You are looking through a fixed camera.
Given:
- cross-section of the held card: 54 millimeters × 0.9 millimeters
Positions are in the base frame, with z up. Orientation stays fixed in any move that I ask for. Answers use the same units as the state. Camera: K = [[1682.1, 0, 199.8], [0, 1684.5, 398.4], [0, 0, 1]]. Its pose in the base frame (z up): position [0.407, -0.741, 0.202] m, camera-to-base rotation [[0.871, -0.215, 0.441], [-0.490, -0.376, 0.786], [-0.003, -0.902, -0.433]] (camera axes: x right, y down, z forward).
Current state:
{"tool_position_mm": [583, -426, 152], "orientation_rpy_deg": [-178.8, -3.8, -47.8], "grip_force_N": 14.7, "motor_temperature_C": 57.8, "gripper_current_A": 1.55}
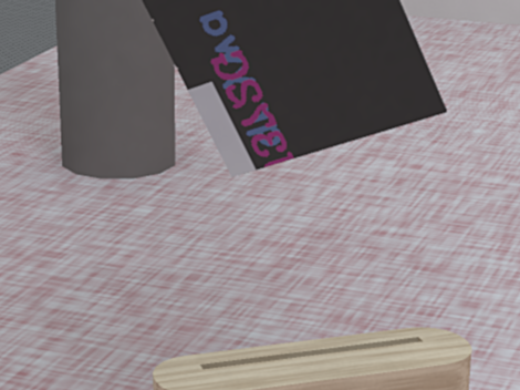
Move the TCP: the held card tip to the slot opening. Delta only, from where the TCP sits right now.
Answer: [-3, 3, -52]
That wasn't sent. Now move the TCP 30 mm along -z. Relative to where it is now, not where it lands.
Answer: [0, 0, -30]
